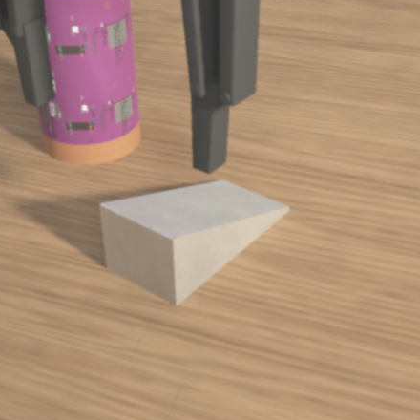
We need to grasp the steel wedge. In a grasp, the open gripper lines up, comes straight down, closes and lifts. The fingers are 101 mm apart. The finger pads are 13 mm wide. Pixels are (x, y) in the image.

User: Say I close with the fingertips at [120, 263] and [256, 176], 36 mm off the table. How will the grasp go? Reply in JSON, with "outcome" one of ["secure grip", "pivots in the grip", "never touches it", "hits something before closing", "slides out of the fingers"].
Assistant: {"outcome": "slides out of the fingers"}
